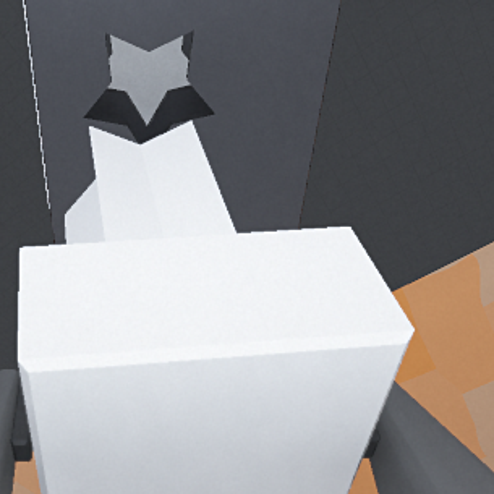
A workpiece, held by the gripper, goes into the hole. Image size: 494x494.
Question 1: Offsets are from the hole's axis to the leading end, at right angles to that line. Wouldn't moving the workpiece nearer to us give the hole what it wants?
Yes

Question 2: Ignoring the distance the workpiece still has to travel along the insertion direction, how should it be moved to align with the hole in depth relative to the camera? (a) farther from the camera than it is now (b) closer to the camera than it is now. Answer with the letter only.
b

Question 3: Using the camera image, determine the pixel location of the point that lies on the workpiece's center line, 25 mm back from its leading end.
[155, 256]

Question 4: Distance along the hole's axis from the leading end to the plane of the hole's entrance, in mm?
40 mm

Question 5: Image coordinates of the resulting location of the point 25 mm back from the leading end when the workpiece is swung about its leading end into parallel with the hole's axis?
[142, 257]

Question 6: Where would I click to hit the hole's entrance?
[149, 94]

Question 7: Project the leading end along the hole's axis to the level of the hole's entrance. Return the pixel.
[136, 108]

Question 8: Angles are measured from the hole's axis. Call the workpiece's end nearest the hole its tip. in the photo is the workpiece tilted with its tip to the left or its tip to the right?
left

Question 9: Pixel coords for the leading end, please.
[140, 188]
